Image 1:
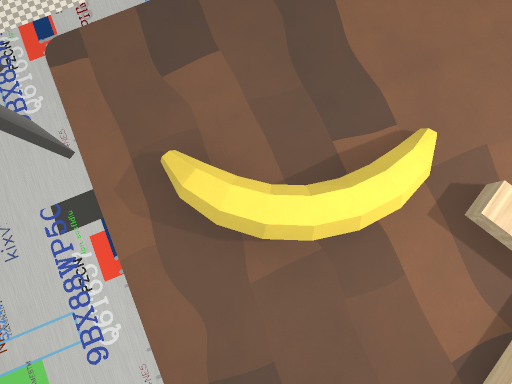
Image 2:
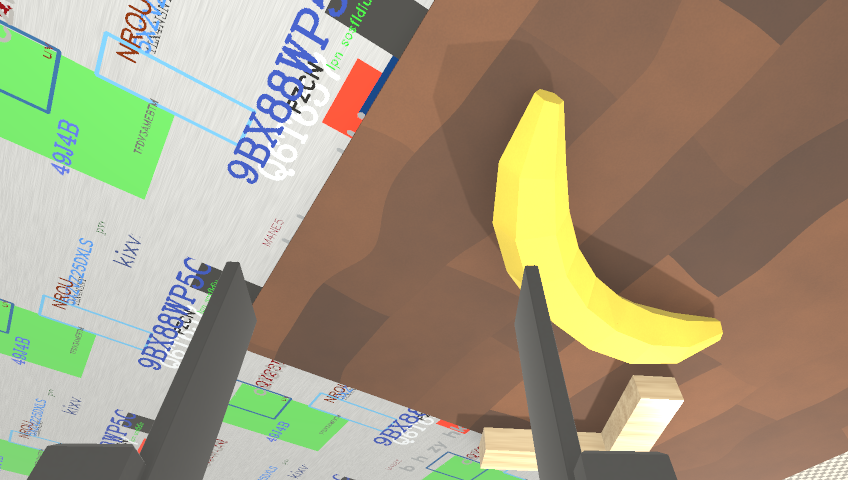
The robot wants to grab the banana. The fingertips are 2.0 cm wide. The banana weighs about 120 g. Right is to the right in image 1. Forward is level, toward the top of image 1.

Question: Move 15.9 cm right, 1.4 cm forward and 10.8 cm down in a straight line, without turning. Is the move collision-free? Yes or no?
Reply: No
